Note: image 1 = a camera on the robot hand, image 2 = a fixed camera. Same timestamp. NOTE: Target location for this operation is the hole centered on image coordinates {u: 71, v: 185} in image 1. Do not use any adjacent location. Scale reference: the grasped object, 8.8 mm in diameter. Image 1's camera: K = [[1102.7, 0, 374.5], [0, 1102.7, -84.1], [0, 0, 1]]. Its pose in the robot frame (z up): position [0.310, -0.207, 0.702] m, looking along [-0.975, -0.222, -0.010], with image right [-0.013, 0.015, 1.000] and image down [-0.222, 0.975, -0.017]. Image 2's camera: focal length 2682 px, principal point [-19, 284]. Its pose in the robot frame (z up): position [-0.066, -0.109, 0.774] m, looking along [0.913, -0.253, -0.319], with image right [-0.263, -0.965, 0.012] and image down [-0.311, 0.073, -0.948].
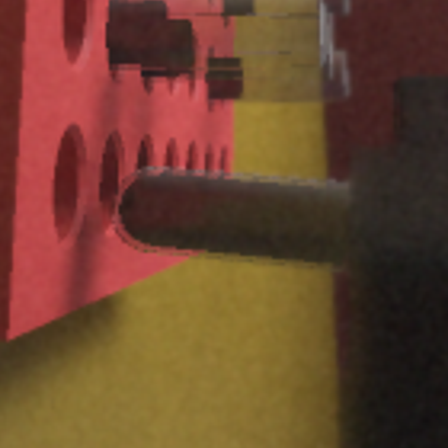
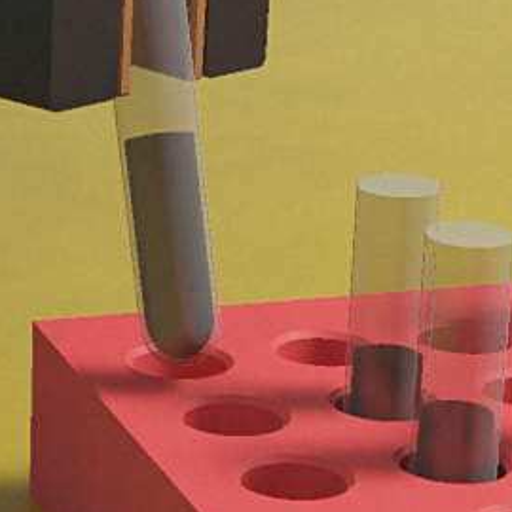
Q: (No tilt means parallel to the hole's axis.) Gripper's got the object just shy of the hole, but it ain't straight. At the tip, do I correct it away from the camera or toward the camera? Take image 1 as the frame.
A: Toward
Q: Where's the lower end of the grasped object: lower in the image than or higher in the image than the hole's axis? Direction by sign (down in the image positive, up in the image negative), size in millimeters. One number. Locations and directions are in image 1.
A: 2.1
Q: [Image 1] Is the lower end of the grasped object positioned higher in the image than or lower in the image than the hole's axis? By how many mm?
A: 2.1 mm lower
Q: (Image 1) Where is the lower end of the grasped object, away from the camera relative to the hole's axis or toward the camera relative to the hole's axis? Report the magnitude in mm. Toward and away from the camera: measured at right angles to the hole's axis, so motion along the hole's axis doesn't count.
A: 7.9 mm away
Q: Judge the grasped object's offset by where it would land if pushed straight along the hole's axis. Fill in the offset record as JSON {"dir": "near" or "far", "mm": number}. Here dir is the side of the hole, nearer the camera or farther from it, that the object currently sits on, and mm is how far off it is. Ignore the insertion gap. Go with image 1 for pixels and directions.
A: {"dir": "far", "mm": 7.9}
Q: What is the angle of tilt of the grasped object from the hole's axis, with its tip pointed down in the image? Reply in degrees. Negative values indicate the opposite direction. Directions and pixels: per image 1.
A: -5.5
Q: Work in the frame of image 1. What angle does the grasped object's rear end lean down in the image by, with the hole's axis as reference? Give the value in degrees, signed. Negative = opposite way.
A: 5.5
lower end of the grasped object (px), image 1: [115, 205]
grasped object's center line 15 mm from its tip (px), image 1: [250, 218]
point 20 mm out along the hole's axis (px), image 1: [272, 181]
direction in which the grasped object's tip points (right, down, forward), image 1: [-0.98, -0.03, 0.20]
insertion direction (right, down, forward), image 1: [-1.00, 0.02, 0.01]
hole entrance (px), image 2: [179, 360]
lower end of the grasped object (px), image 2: [184, 364]
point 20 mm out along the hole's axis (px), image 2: [186, 187]
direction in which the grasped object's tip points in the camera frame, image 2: [0.12, 0.98, 0.18]
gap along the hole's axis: 2.5 mm
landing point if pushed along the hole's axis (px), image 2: [183, 386]
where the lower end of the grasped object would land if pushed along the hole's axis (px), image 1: [91, 205]
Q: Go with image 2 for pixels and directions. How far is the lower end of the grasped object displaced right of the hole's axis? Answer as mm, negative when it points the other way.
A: 0.6
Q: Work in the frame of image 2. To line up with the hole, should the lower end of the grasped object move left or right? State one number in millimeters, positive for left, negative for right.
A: 0.6
